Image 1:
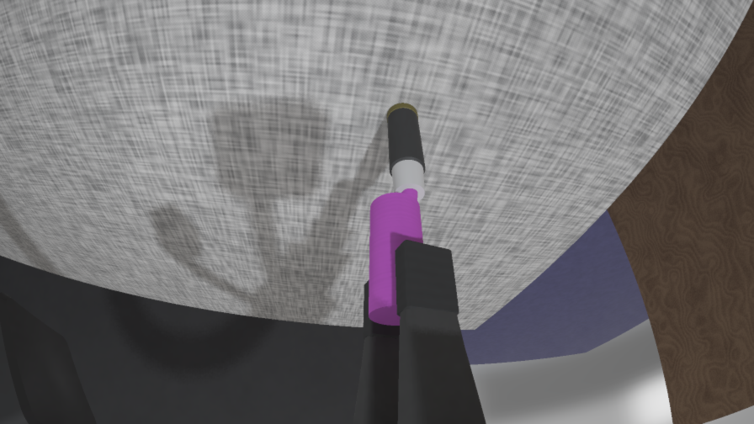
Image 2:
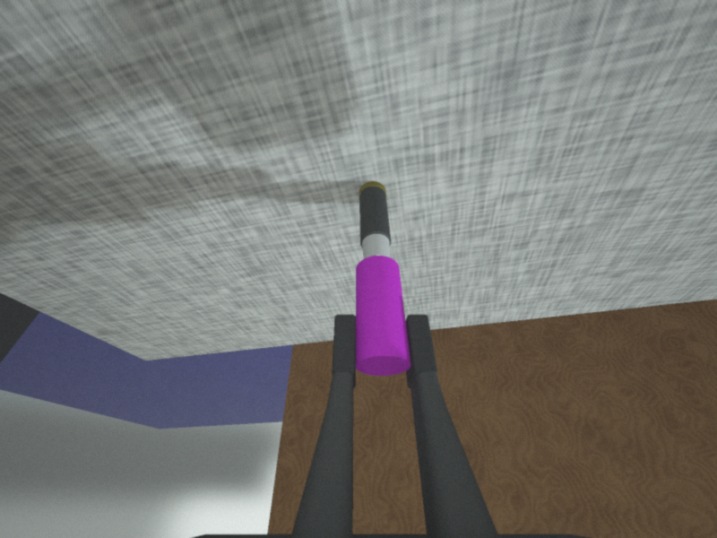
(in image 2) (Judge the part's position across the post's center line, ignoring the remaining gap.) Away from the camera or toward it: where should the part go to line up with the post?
Away from it
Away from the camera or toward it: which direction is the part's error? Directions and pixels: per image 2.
Toward the camera.
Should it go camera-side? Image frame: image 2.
No.
